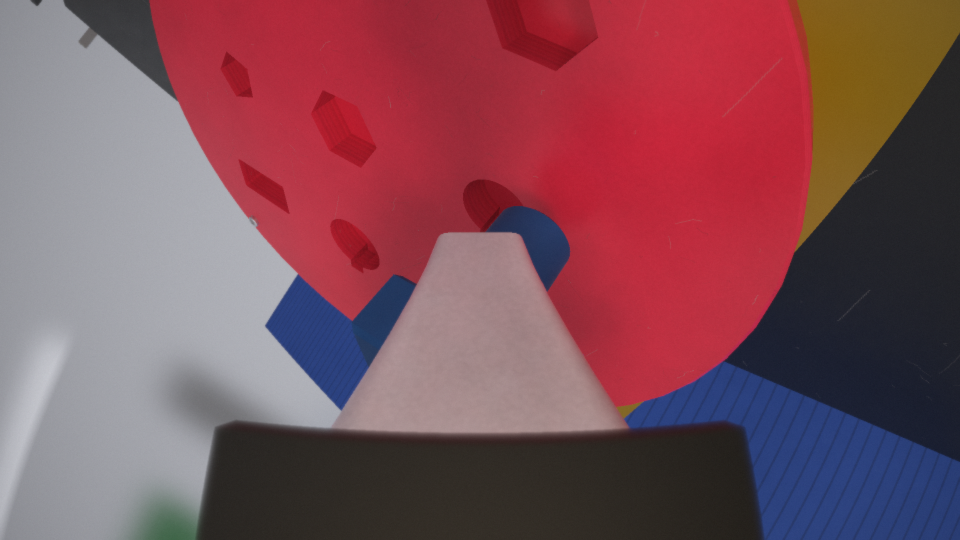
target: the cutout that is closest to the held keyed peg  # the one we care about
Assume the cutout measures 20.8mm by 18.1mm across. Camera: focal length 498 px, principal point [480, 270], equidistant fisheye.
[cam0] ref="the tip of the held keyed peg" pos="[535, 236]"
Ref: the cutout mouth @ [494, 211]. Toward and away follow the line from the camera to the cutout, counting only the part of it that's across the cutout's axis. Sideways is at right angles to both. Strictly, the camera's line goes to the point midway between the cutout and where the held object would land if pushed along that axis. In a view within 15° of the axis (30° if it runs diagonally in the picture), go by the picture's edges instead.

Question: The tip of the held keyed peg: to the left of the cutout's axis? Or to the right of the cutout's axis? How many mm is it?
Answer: 10 mm right
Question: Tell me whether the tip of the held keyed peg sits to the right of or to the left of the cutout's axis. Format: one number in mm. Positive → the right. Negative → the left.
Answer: +10
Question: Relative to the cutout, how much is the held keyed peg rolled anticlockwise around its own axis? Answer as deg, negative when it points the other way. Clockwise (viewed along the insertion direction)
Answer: +7
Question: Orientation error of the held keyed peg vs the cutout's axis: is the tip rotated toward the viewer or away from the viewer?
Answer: Toward
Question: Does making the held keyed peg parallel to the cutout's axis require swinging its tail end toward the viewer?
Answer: Yes
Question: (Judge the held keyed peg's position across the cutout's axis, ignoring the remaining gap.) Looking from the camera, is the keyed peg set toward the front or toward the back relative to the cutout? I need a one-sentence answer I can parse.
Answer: It is set toward the front.
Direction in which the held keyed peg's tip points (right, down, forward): [0.54, -0.68, 0.50]
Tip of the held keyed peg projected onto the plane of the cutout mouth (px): [552, 213]
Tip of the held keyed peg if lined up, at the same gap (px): [476, 232]
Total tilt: 3 degrees
